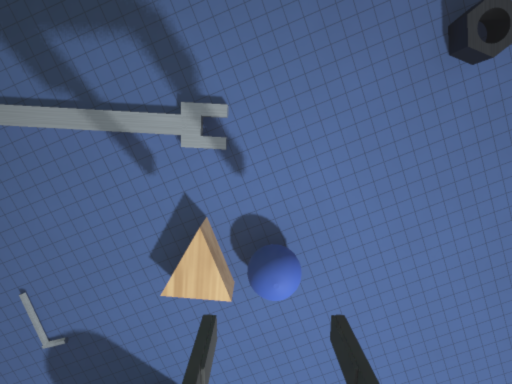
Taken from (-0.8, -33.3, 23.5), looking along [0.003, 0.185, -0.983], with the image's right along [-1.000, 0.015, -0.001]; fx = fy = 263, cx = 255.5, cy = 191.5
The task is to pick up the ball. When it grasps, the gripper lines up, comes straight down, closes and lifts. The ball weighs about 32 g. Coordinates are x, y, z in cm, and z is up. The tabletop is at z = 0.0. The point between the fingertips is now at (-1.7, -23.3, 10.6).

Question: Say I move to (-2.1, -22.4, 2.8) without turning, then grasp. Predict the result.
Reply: It's held firmly, and lifts cleanly.
